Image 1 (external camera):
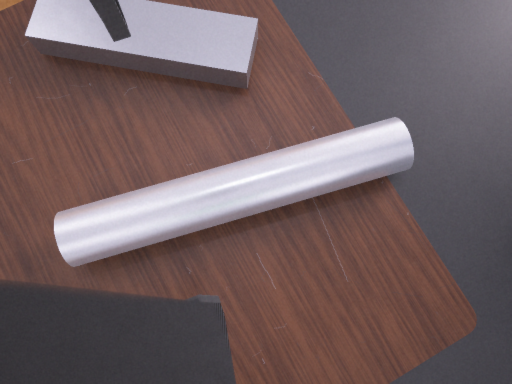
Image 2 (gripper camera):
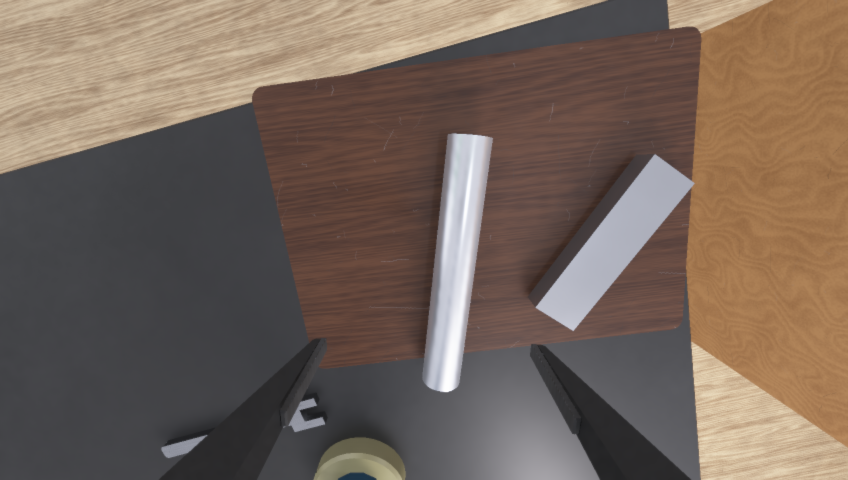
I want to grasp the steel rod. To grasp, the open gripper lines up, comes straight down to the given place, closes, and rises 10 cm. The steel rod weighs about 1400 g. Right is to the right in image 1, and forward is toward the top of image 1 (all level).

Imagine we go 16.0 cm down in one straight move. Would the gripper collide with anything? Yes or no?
Yes

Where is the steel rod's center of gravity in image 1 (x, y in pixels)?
(238, 190)
